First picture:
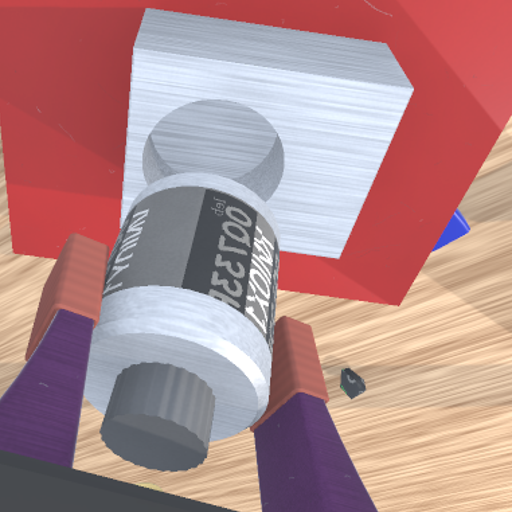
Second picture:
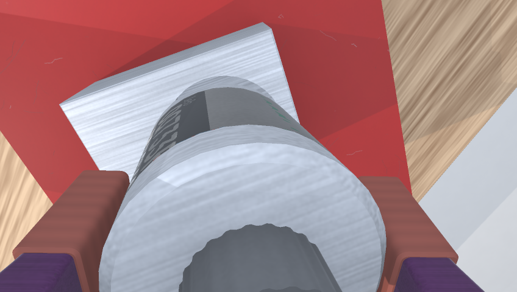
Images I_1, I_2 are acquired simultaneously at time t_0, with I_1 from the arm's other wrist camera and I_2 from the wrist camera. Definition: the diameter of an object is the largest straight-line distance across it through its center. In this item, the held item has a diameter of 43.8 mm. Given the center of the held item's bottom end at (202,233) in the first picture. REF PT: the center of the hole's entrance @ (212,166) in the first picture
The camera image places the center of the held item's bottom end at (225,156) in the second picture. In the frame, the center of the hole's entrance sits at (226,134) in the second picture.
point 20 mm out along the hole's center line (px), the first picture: (211,202)
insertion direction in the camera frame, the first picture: [0.07, -0.67, 0.74]
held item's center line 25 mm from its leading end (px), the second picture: (234,195)
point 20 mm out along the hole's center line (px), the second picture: (225,157)
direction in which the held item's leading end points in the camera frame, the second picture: [-0.18, -0.33, 0.93]
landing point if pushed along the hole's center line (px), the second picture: (226,122)
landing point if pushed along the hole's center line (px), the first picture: (204,177)
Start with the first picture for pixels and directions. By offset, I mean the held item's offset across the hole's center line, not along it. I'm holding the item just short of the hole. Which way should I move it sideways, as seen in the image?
Right.
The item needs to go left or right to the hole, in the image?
Right
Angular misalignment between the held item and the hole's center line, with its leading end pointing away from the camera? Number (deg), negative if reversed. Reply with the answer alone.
-1
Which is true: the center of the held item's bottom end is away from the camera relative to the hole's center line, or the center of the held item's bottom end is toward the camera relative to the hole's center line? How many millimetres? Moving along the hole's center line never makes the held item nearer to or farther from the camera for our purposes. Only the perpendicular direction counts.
4.2 mm away
